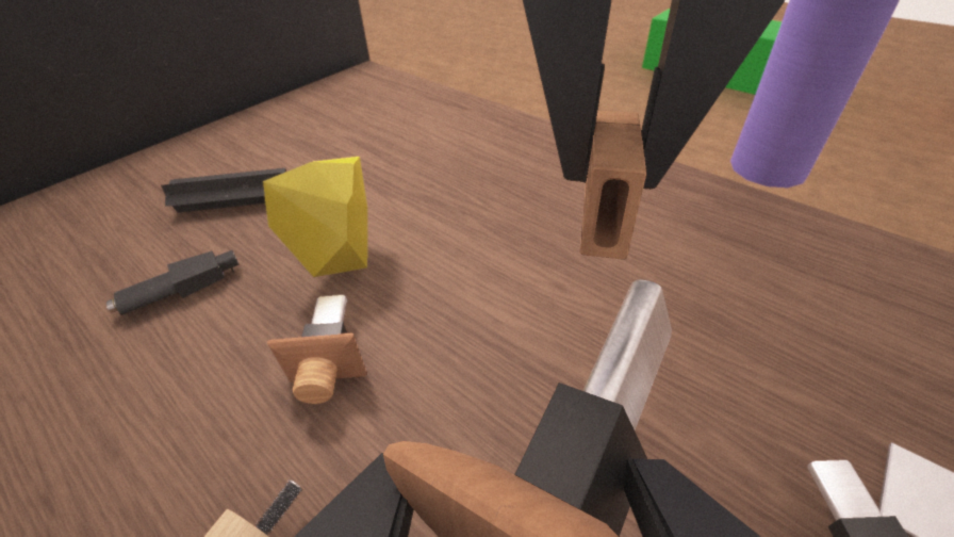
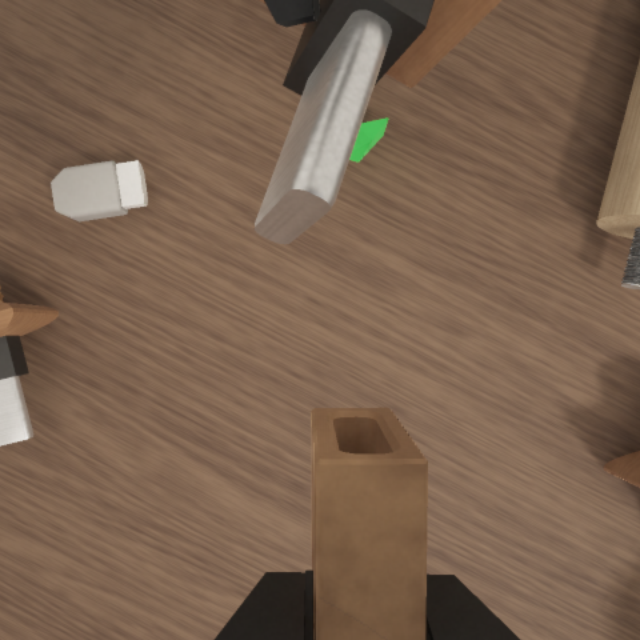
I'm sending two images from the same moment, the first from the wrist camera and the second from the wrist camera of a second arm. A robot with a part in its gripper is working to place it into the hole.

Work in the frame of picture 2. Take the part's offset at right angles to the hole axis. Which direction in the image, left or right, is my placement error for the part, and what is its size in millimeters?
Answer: Left, 8.1 mm
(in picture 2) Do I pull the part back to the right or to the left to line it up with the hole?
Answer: right
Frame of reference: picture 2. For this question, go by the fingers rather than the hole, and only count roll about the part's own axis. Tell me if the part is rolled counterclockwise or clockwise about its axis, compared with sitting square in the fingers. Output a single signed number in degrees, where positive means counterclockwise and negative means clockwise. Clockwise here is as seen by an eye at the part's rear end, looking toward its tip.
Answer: +27
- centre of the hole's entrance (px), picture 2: (360, 429)
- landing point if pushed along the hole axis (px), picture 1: (645, 233)
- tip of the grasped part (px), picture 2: (289, 219)
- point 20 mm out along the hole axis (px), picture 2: (360, 253)
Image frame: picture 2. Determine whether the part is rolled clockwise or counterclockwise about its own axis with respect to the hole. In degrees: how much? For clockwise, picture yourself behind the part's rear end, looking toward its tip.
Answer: counterclockwise, 18°
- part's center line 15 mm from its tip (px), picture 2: (327, 112)
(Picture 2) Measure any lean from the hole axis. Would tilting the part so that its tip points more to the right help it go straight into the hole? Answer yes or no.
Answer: yes
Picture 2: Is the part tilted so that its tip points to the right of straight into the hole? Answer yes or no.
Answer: no
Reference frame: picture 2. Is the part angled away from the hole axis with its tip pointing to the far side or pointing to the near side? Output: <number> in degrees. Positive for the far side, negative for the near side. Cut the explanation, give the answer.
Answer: -21
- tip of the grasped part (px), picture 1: (653, 307)
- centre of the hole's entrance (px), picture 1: (610, 217)
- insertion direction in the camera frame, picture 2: [0.01, 1.00, 0.10]
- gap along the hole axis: 24.1 mm
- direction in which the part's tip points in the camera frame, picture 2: [-0.31, 0.92, -0.23]
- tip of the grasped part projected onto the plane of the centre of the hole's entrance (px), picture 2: (290, 422)
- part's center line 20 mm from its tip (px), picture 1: (612, 406)
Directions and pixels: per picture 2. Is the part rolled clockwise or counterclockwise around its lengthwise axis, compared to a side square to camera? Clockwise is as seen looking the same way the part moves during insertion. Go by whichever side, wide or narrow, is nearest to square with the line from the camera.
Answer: counterclockwise
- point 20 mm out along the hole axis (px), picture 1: (610, 274)
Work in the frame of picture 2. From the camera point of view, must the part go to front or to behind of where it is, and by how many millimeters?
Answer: To front, 2.9 mm
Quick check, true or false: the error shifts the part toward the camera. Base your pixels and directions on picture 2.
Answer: False
